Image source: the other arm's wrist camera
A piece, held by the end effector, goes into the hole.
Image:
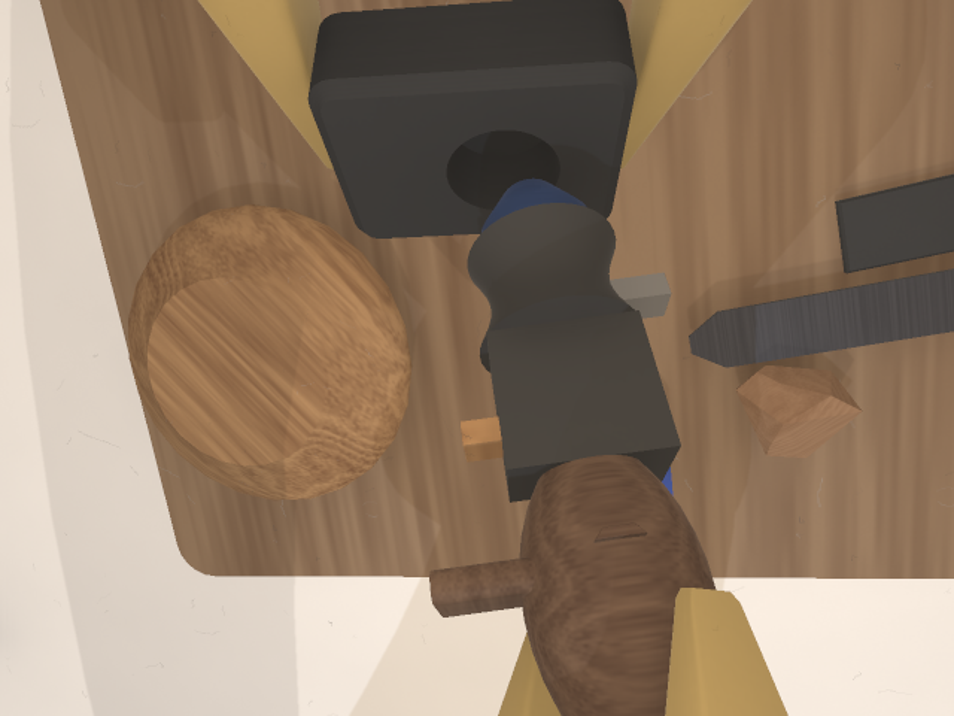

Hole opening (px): (503, 173)
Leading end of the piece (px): (528, 199)
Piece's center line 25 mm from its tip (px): (556, 324)
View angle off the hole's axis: 48°
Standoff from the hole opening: 3.4 mm
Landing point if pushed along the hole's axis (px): (527, 183)
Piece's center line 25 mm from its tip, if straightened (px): (536, 334)

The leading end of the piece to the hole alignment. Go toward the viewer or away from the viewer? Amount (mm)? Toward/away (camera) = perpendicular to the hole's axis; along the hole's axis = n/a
2.7 mm toward

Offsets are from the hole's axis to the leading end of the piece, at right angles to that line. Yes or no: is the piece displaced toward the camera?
No

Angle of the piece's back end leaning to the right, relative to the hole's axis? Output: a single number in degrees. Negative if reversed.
+7

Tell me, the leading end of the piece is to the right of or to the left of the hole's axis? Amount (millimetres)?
3.9 mm right

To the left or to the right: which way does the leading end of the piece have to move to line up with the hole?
Left

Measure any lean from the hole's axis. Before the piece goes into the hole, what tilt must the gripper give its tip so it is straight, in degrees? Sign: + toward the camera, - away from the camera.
+5°
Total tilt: 8°
